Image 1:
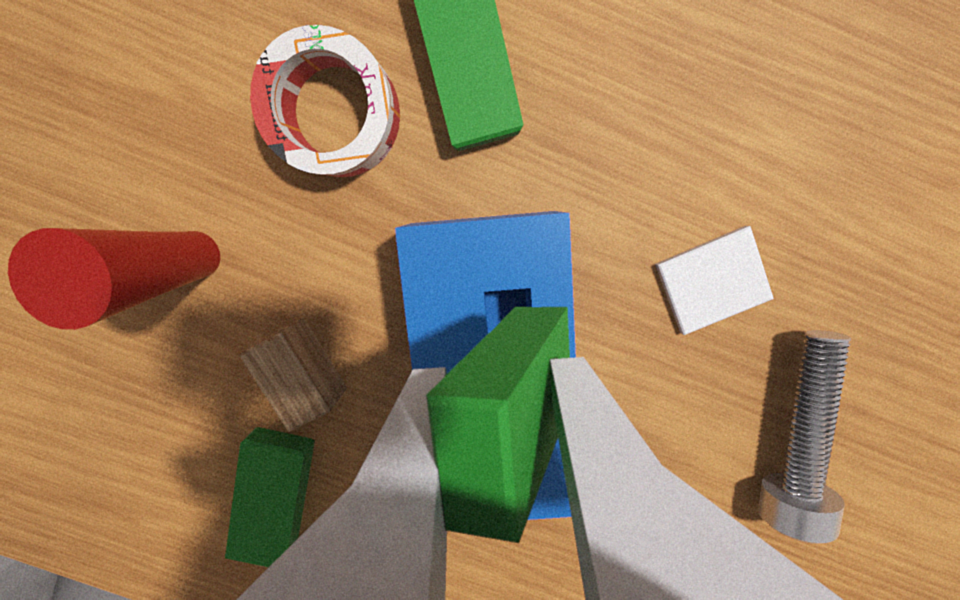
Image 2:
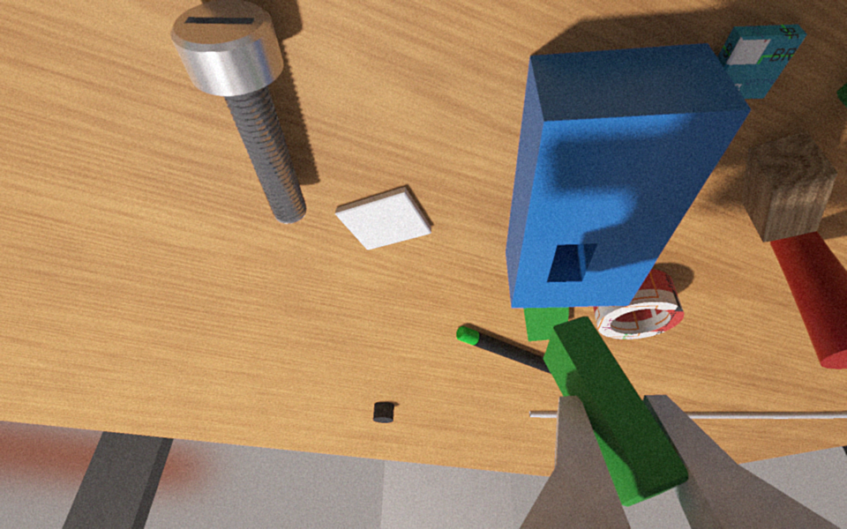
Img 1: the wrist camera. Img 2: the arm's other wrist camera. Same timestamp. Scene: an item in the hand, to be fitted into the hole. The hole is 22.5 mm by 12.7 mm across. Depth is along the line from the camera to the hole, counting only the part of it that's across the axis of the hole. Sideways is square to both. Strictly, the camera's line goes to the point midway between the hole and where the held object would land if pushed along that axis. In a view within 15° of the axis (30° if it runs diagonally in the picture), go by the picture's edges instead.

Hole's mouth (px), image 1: [510, 330]
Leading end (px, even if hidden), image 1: [545, 351]
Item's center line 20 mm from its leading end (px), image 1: [522, 389]
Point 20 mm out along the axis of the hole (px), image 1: [514, 352]
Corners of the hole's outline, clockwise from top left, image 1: [483, 291], [531, 287], [536, 367], [490, 371]
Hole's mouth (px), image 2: [570, 264]
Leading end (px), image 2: [562, 335]
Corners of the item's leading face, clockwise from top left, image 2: [554, 325], [582, 316], [570, 345], [545, 353]
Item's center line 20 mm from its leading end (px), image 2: [597, 394]
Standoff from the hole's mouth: 26 mm
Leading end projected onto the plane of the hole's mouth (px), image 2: [550, 267]
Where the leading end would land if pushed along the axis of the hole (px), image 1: [533, 322]

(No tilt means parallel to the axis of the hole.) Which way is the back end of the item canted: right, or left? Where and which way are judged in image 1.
It's canted left.

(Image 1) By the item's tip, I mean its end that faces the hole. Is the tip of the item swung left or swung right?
It's swung right.
